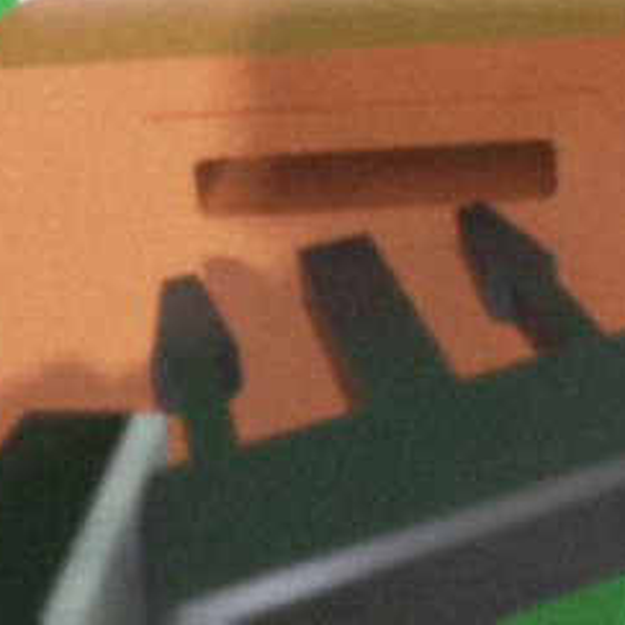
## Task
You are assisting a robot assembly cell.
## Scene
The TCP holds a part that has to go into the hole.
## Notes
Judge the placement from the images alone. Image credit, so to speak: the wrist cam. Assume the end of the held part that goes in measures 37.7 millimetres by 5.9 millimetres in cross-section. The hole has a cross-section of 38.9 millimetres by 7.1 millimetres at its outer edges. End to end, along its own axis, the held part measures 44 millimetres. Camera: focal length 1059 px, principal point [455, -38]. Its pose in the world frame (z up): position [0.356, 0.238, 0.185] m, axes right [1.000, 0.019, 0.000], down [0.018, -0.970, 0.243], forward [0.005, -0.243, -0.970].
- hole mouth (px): [375, 179]
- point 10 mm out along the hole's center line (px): [368, 224]
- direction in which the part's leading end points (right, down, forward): [-0.33, -0.18, 0.92]
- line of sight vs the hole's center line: 26°
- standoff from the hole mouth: 8 mm
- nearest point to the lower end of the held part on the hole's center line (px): [369, 215]
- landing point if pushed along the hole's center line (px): [342, 225]

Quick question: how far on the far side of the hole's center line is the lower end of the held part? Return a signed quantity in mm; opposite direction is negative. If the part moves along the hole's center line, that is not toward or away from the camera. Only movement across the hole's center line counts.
6

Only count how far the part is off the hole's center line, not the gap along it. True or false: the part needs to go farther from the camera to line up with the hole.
False

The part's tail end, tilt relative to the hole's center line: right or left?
right

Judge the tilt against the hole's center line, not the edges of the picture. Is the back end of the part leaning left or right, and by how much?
Right, 19°

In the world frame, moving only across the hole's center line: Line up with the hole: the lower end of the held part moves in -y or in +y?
+y

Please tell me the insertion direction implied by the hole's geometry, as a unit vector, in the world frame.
[0.00, 0.00, -1.00]

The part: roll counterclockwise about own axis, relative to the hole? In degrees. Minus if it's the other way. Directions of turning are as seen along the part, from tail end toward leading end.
1

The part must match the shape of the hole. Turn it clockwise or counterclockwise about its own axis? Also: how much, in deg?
clockwise, 1°

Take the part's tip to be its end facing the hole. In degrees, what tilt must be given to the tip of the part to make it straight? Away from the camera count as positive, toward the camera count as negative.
-7°

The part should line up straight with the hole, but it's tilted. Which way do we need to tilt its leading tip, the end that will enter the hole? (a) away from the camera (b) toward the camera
b

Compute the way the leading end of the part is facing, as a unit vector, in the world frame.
[-0.33, -0.05, -0.94]

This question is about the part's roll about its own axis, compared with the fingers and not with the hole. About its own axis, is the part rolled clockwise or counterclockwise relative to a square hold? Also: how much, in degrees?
counterclockwise, 5°
